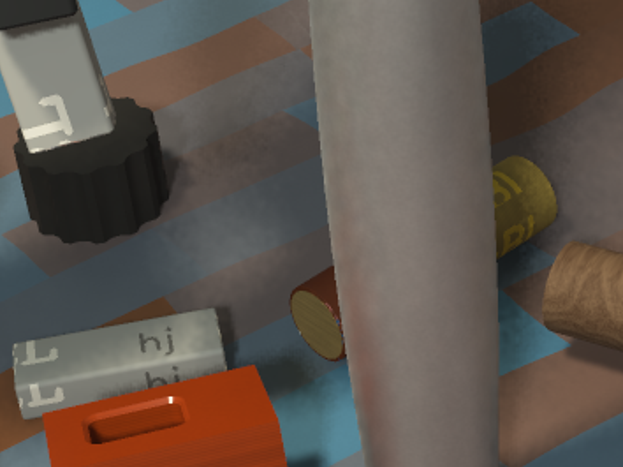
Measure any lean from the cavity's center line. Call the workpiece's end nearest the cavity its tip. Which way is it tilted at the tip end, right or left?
right
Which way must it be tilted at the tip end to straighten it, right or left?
left
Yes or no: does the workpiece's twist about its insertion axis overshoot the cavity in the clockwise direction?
Yes
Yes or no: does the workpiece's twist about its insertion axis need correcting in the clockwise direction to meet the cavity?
No
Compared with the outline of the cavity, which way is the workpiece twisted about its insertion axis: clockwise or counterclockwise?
It's twisted clockwise.
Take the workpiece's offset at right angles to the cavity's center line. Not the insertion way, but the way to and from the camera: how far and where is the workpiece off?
12.9 mm too far from the camera
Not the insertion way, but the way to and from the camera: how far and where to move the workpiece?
12.9 mm closer to the camera
